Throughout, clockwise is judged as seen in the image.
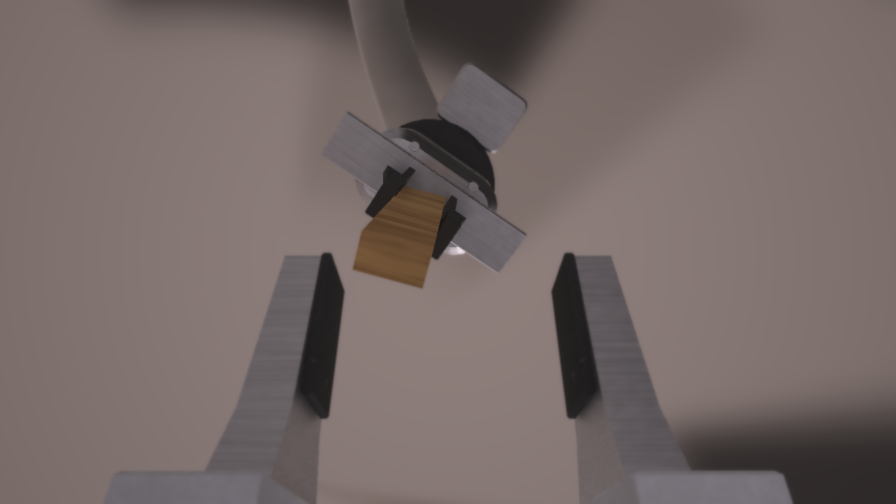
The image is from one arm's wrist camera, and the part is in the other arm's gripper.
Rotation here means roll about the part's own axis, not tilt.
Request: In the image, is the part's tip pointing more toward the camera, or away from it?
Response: Toward
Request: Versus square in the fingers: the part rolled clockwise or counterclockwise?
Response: Counterclockwise
